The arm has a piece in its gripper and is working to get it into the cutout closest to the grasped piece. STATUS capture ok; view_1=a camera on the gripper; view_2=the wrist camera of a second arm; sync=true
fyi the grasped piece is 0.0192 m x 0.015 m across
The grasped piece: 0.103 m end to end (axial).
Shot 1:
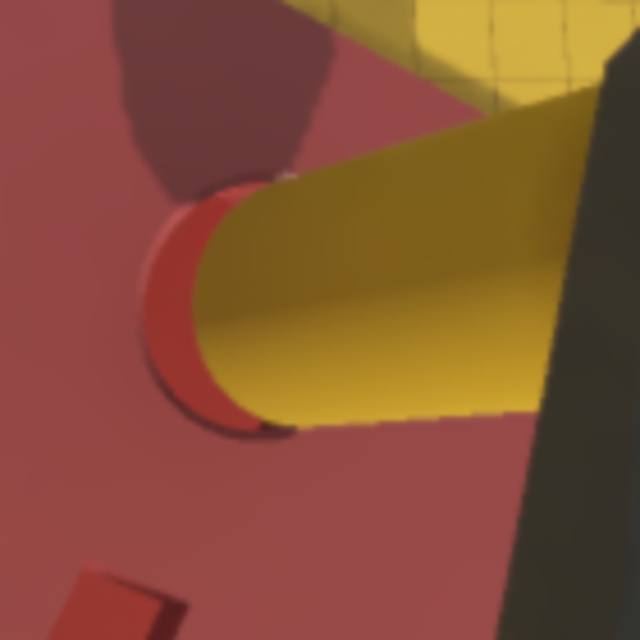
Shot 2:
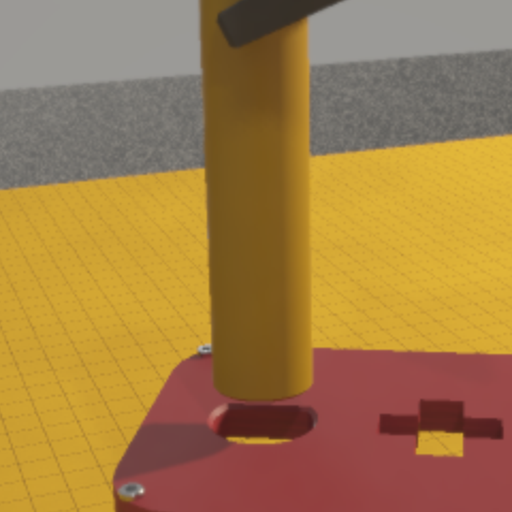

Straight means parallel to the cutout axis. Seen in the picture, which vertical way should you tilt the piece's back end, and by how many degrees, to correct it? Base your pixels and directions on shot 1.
Up, 2°
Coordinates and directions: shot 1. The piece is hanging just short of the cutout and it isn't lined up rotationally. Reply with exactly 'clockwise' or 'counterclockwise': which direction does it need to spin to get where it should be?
clockwise
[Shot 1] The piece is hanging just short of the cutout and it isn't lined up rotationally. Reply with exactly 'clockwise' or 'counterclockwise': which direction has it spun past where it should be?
counterclockwise
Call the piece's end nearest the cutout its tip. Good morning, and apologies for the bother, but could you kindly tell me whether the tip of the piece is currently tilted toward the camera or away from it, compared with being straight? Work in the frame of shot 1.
Toward
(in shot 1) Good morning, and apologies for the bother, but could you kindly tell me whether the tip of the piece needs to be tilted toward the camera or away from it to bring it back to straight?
Away
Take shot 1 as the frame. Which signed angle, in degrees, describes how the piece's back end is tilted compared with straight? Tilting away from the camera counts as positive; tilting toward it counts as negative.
+3°
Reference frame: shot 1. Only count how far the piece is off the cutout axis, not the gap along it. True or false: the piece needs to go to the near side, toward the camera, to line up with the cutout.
True
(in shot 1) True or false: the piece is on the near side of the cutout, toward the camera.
False
